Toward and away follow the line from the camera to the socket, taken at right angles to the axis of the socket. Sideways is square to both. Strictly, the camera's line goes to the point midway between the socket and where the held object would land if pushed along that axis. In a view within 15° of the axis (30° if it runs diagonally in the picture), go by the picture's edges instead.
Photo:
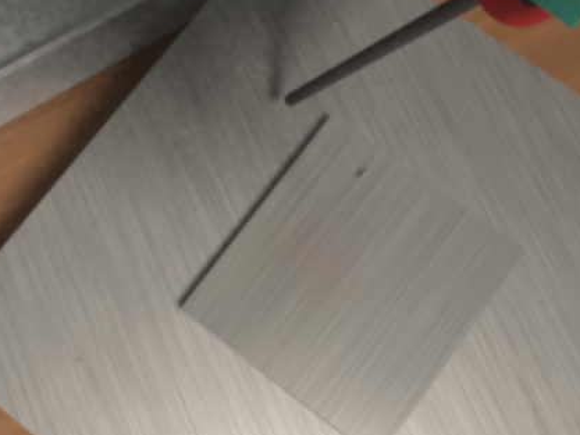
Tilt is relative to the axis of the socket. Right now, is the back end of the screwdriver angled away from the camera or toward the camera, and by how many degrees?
Toward the camera, 2 degrees

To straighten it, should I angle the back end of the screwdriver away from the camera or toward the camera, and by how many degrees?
Away from the camera, 2 degrees

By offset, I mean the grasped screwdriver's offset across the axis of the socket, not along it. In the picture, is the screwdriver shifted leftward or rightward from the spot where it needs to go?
It's shifted leftward.

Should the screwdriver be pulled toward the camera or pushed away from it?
pulled

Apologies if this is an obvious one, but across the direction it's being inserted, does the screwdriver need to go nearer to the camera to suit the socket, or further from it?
nearer

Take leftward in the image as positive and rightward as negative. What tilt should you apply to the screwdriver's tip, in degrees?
-18°

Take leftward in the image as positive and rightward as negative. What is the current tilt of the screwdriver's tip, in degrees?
18°

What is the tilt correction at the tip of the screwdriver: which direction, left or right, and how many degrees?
Right, 18°
